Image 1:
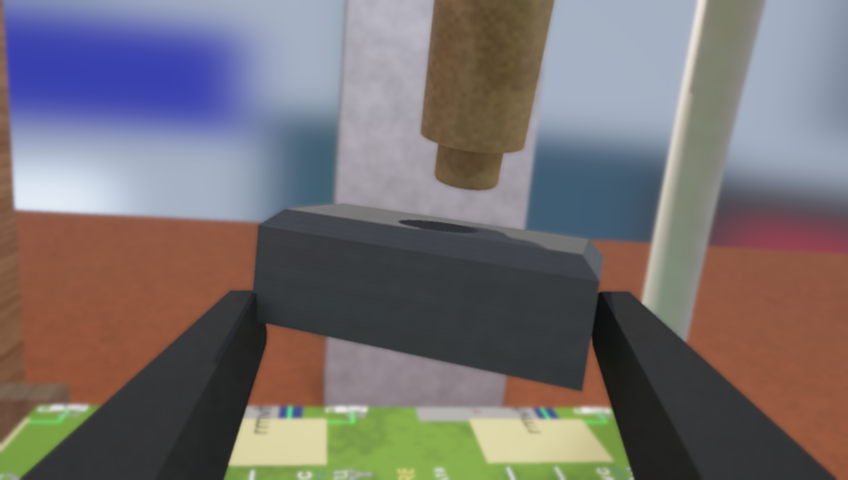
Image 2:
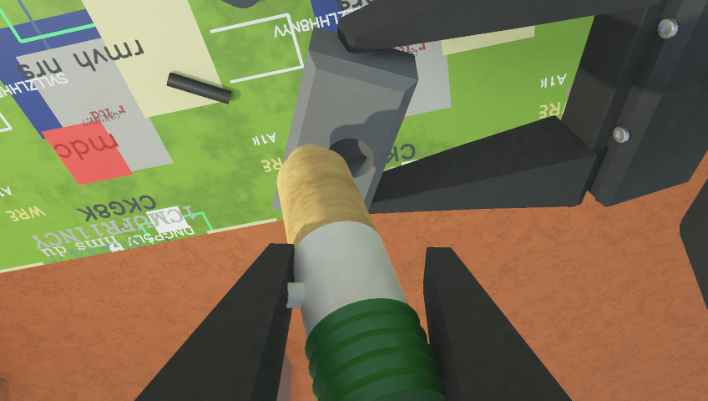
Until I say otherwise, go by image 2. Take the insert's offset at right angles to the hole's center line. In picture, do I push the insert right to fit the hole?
Yes
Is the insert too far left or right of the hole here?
left
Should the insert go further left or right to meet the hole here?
right
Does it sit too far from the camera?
No.
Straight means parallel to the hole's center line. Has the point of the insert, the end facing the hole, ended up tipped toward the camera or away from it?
Away from it
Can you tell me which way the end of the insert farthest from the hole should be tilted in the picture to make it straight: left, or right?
Left
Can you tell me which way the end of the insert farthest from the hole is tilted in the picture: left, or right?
Right
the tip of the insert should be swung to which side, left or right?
right
